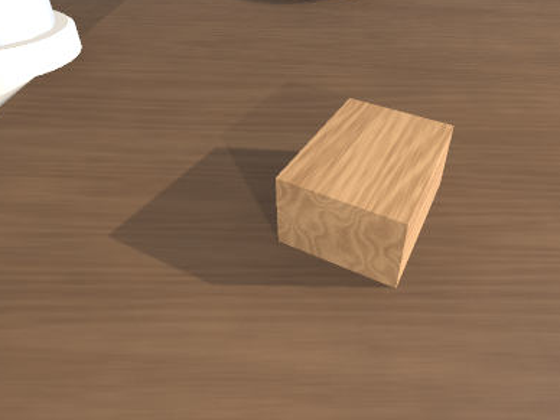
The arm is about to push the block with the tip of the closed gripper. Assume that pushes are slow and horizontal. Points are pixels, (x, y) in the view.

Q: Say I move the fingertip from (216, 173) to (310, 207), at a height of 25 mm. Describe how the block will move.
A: It slides, and turns counterclockwise by about 30° (seen from above).

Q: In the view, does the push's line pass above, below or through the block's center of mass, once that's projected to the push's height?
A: Below it
